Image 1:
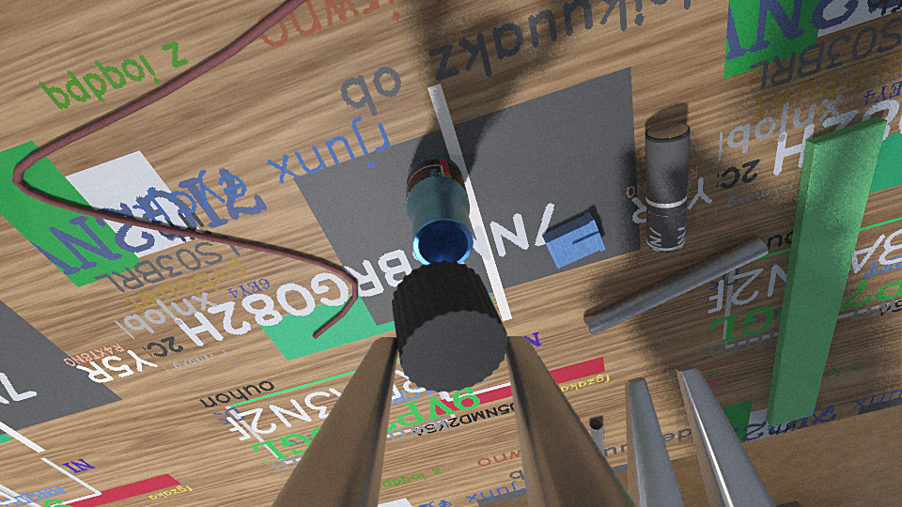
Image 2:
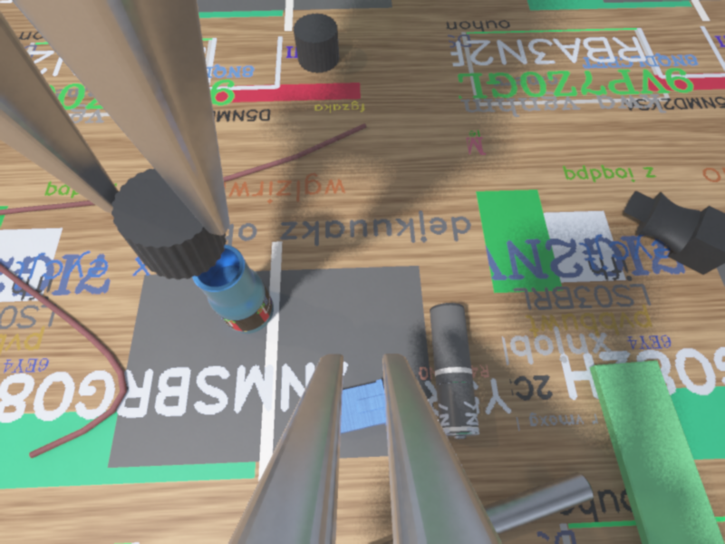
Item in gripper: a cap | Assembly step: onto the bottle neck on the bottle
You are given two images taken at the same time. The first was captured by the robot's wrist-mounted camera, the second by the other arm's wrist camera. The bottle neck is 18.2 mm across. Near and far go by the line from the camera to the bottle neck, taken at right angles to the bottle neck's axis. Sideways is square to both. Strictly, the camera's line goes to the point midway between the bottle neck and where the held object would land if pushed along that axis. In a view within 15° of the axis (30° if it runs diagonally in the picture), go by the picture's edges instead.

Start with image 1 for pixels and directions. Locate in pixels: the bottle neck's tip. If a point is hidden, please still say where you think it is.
(443, 245)

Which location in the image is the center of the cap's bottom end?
(439, 300)

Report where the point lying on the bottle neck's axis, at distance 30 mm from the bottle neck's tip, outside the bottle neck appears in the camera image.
(452, 314)

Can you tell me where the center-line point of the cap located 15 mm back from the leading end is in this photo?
(451, 340)

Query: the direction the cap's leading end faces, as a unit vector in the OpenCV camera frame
[-0.21, -0.52, 0.83]

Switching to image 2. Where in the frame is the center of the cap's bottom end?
(183, 241)

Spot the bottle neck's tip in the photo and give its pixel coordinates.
(217, 266)

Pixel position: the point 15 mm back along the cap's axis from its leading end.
(168, 214)

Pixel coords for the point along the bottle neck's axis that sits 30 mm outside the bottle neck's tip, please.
(184, 220)

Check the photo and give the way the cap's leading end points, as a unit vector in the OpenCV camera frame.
[-0.13, 0.41, 0.90]

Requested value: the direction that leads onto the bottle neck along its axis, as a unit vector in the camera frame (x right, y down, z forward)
[0.00, 0.41, 0.91]

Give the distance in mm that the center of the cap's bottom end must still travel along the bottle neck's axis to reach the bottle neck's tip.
22 mm

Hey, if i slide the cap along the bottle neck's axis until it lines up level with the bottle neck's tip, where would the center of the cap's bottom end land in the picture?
(207, 272)

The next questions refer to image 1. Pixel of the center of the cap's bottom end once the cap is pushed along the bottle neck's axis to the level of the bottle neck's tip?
(434, 253)

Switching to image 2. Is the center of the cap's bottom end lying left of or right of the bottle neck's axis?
Left

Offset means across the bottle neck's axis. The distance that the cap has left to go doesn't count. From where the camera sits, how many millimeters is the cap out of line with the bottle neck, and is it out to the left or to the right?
4 mm, to the left

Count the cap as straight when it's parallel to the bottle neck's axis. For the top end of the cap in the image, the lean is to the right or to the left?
right

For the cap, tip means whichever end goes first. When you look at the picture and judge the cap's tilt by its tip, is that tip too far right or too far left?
The tip is too far left.

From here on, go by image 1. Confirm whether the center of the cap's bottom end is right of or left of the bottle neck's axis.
Left

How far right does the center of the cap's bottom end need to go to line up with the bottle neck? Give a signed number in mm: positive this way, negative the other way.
+3
